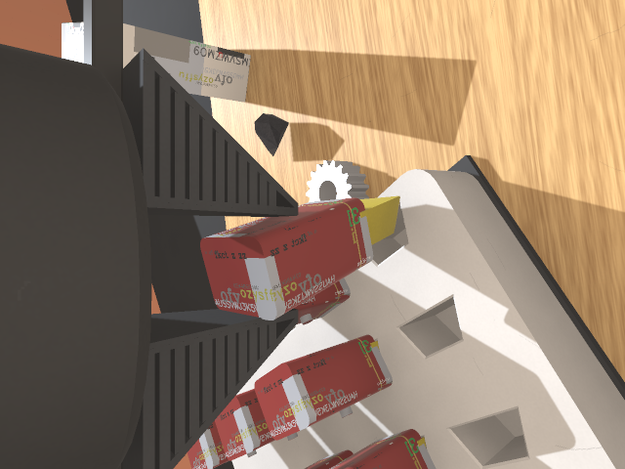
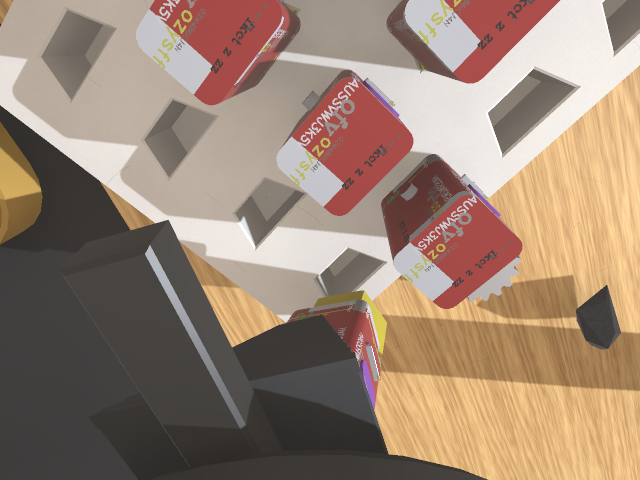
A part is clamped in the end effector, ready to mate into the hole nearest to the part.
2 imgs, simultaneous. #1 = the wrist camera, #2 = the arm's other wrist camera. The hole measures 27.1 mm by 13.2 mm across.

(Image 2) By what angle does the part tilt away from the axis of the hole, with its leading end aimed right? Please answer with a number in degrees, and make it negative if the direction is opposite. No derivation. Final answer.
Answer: +9
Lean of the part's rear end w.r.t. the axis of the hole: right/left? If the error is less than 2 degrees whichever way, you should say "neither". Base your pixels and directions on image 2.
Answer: left
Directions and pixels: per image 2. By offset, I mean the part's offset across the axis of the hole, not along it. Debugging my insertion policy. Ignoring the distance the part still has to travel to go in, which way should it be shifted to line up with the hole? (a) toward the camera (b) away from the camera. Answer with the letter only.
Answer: a
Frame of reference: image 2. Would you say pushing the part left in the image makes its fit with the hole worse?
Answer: No
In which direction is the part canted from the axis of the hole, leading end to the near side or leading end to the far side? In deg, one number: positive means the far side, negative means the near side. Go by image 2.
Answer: +11
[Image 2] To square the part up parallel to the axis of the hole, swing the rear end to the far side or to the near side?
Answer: far side
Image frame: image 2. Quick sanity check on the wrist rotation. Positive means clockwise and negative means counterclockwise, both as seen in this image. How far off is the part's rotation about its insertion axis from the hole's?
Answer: 32°
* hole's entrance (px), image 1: (383, 239)
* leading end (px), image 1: (378, 212)
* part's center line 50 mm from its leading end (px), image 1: (284, 255)
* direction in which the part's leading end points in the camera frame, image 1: [0.65, -0.28, 0.71]
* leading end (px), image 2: (347, 305)
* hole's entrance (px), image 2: (344, 275)
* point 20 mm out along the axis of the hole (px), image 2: (344, 305)
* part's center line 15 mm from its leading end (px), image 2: (341, 322)
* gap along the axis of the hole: 4.1 mm
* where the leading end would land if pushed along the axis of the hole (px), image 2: (347, 299)
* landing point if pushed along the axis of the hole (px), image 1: (385, 212)
